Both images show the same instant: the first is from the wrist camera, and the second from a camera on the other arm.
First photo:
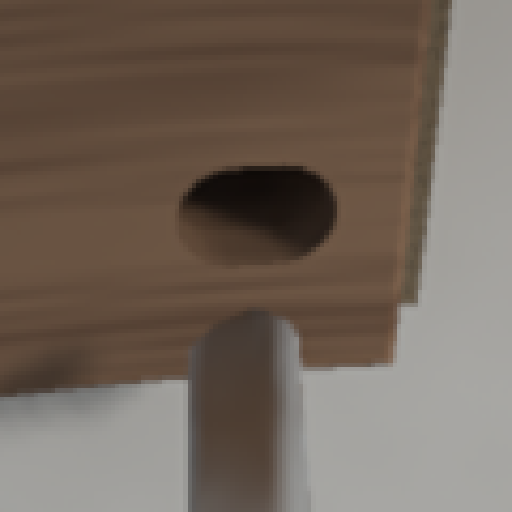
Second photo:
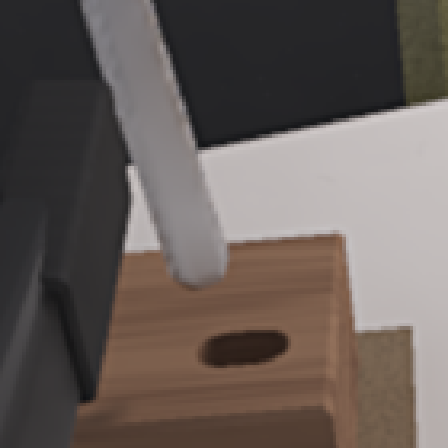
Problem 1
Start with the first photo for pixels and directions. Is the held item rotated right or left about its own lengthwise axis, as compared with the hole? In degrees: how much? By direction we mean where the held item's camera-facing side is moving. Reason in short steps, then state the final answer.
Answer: Across its leading end, its midline runs from (212,340) to (272,318)
Matched to the hole, that would run from (209,329) to (275,329)
So it's rolled about 26° left
Answer: 26° left
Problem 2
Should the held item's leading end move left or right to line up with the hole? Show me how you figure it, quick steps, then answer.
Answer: Leading end at (242,329), hole at (257,216)
Gap along the axis ≈ 18.0 mm
Pushed straight in, it lands at (218,249)
Its miss has a component of 47.6 px left
Scale that way ≈ 8.21 px/mm
Offset = 47.6 / 8.21 = 5.8 mm
Answer: Right
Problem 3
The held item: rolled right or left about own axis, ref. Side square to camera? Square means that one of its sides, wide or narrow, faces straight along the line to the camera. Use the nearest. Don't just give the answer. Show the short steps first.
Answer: Across its leading end, its midline runs from (212,340) to (272,318)
Square to the camera, that would run from (209,330) to (275,328)
So it's rolled about 23° left
Answer: Left
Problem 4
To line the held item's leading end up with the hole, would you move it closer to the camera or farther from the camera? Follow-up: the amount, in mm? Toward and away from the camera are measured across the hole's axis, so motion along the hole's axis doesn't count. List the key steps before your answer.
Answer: The first photo: leading end at (242,329), hole at (257,216)
The second photo: leading end at (205,282), hole at (243,347)
Let g be the gap along the axis, d the offset away from the first photo's camera, and s the offset to the right in the first photo
s ≈ -5.8 mm
In the first photo it looks 11.9 mm out along the axis: 0.53 g + 0.85 d + 0.03 s = 11.9
In the second photo it looks 13.9 mm out along the axis: 0.87 g - 0.49 d + 0.05 s = 13.9
Solving: g = 18.0 mm, d = 3.0 mm
Answer: 3.0 mm closer
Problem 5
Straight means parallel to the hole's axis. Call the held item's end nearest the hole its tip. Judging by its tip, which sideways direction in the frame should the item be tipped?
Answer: Left
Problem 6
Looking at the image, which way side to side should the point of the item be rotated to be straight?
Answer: Left
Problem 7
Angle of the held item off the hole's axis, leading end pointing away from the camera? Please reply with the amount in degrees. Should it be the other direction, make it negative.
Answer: 2
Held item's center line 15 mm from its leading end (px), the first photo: (245,408)
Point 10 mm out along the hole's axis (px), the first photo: (272,258)
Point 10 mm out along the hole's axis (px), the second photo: (236,305)
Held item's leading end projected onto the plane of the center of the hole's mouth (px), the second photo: (218,361)
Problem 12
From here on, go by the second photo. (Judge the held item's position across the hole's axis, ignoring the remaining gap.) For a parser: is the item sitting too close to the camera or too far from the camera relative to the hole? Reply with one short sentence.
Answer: It is too close to the camera.
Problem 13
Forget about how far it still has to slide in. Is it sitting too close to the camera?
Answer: Yes
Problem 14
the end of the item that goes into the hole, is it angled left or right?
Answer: right
